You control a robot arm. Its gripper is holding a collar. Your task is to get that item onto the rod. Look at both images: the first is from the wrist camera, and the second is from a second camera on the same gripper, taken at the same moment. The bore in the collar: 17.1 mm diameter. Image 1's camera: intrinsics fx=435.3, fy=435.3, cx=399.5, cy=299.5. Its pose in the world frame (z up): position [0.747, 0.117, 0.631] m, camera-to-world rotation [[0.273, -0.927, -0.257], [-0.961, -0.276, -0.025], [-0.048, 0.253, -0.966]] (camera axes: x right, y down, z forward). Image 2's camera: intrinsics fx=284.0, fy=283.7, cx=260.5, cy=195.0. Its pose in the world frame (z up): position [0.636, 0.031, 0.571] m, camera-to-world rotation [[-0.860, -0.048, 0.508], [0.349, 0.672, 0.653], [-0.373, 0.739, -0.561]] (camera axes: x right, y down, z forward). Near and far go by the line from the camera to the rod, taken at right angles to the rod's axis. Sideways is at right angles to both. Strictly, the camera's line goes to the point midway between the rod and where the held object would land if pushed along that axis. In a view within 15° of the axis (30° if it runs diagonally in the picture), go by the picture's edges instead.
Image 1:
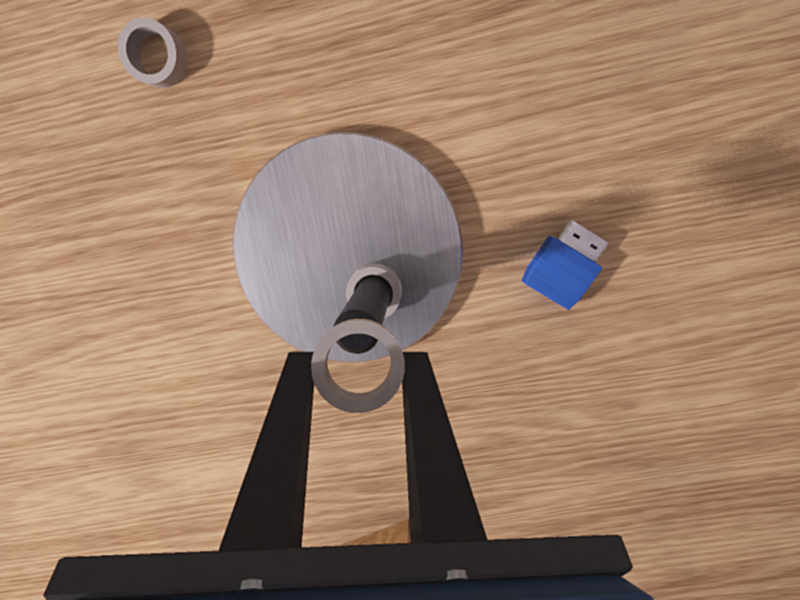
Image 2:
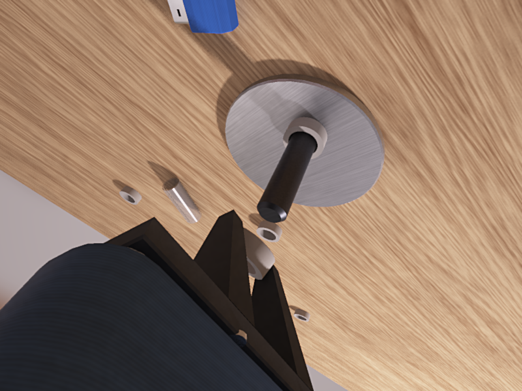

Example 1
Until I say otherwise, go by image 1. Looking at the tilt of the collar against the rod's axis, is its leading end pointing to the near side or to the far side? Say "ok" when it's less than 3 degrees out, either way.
Far side
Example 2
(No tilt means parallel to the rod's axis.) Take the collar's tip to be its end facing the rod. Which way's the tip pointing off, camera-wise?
Away from the camera.
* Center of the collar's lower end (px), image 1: (359, 361)
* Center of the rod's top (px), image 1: (355, 333)
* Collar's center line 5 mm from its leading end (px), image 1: (358, 364)
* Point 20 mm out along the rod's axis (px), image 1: (344, 358)
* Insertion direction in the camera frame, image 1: [0.05, -0.25, 0.97]
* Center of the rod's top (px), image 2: (269, 215)
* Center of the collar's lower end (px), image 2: (252, 243)
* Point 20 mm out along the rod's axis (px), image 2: (253, 252)
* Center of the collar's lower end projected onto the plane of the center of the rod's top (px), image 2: (268, 210)
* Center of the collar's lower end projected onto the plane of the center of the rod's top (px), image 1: (367, 338)
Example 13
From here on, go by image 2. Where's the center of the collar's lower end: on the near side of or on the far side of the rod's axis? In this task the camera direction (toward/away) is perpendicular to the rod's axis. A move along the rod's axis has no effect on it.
Near side
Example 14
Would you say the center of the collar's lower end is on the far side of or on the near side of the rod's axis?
Near side
